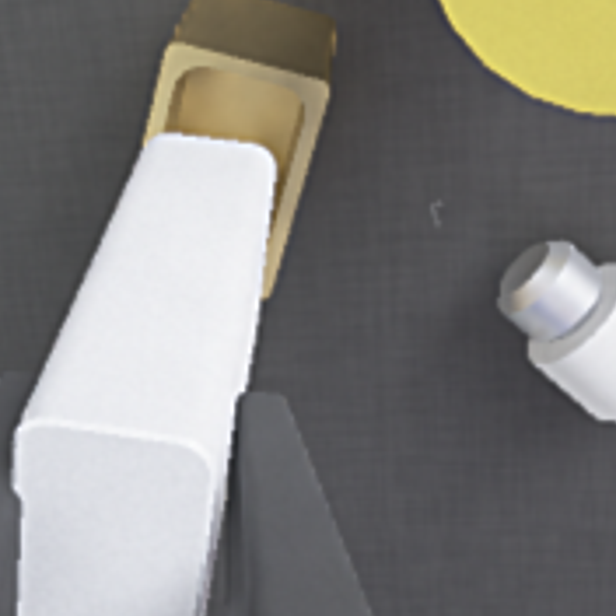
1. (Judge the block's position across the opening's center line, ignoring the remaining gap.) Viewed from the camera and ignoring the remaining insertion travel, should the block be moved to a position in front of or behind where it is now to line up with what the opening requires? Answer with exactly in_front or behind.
in_front

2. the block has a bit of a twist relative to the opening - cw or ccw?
ccw

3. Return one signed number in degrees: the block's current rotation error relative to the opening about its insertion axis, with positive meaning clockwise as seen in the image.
-8
